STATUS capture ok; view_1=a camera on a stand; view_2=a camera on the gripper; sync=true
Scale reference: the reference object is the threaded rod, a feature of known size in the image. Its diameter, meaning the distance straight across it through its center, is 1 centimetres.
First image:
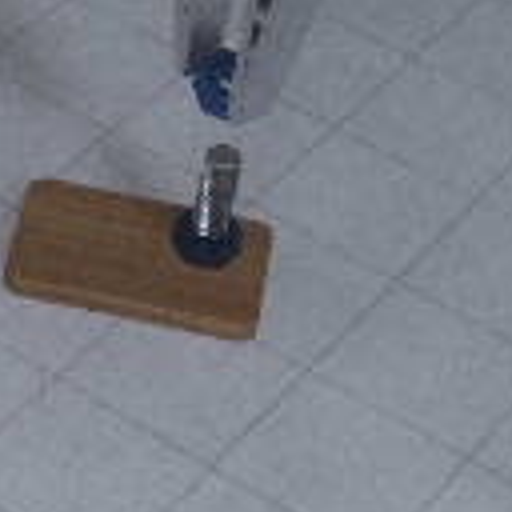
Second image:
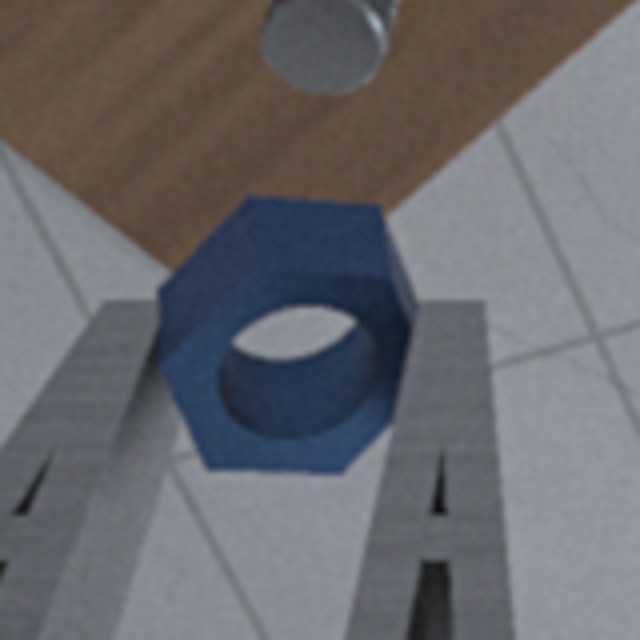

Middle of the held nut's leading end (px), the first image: [224, 97]
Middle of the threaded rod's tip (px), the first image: [224, 155]
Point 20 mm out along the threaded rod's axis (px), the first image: [237, 94]
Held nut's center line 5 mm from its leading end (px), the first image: [231, 84]
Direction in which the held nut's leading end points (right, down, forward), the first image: [-0.22, 0.58, 0.78]
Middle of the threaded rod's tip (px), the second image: [322, 44]
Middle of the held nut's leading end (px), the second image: [290, 294]
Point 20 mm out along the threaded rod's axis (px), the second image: [270, 206]
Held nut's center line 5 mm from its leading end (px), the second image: [295, 340]
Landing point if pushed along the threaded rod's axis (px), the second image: [344, 107]
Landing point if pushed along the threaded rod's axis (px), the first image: [210, 164]

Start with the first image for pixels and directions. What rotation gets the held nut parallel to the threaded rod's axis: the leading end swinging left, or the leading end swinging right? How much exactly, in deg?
11° right

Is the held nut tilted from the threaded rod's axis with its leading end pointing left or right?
Left

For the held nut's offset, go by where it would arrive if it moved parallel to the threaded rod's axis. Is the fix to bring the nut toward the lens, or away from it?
Away from the lens, 5.1 mm.

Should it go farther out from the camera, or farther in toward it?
Farther out from the camera, 5.1 mm.

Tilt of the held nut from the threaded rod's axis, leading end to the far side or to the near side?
Far side

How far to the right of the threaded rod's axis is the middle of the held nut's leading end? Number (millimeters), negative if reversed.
-3.0

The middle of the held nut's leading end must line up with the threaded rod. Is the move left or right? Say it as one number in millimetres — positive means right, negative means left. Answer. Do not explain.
3.0

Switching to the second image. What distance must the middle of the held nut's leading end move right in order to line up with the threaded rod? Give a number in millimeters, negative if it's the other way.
-3.1

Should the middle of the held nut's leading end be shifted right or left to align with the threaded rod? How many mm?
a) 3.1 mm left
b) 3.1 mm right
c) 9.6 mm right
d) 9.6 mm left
a
